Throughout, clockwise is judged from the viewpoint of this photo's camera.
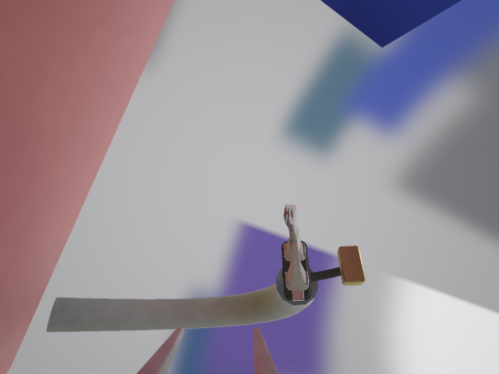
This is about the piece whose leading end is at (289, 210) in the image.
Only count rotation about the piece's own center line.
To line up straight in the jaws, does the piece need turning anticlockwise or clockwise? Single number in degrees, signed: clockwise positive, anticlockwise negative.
-13

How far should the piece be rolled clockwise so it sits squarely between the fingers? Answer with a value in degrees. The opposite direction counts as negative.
-13
